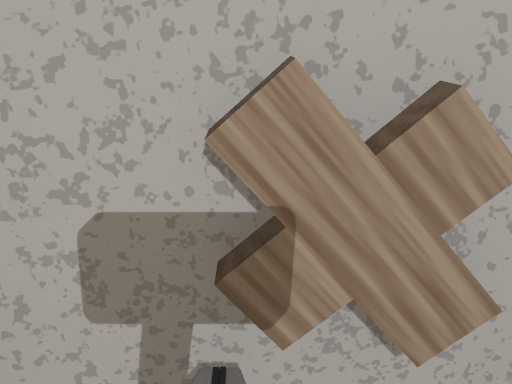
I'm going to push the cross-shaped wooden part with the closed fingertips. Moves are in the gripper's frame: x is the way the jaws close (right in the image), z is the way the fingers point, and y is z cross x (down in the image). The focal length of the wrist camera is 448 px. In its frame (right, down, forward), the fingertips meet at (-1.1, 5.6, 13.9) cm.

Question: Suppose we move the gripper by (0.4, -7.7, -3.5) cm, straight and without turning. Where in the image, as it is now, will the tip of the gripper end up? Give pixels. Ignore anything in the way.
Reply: (218, 162)

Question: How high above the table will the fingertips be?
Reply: 4.1 cm

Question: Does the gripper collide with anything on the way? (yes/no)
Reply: no

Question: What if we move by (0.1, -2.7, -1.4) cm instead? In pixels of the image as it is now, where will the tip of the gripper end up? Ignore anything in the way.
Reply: (217, 325)

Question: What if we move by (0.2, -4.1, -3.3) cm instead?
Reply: (215, 324)

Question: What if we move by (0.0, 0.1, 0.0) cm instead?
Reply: (219, 375)

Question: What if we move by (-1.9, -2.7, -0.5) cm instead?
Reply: (149, 308)
